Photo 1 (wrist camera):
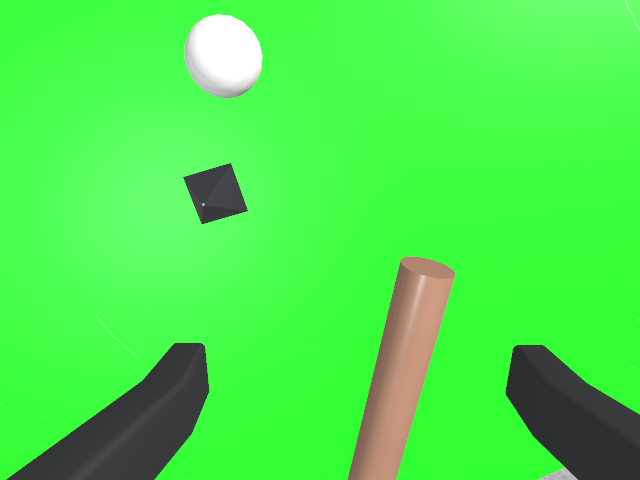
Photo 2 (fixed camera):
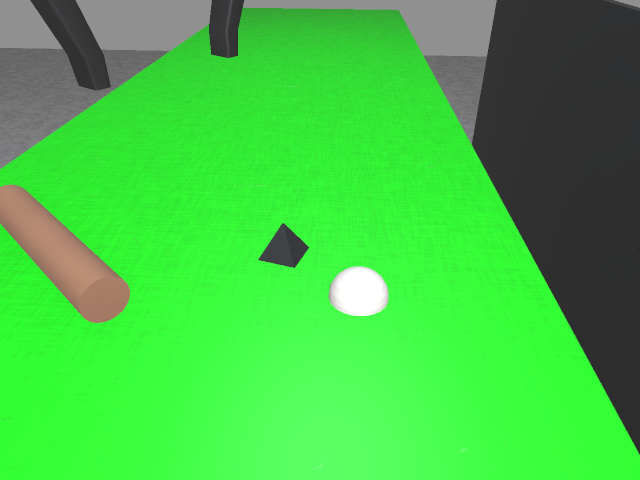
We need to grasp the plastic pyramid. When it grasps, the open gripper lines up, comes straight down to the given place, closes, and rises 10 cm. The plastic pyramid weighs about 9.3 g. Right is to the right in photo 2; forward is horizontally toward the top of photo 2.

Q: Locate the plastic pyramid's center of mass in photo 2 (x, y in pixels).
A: [283, 245]

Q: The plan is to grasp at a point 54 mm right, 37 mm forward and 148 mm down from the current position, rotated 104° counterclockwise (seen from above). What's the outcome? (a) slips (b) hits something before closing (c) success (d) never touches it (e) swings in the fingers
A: a
